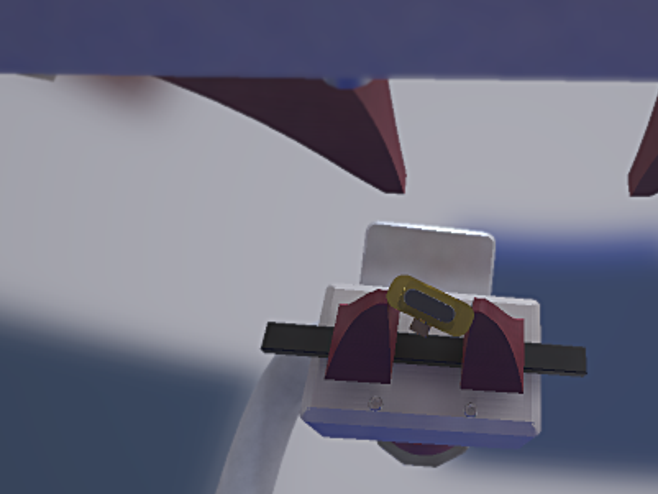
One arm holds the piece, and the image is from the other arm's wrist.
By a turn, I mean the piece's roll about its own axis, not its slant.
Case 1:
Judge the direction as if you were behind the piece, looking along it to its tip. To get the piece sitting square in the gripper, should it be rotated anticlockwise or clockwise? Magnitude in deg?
clockwise, 21°

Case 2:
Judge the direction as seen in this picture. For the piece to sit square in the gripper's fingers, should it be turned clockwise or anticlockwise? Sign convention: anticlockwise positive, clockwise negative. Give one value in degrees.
21

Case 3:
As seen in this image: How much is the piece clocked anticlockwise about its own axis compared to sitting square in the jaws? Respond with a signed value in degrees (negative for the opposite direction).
-21
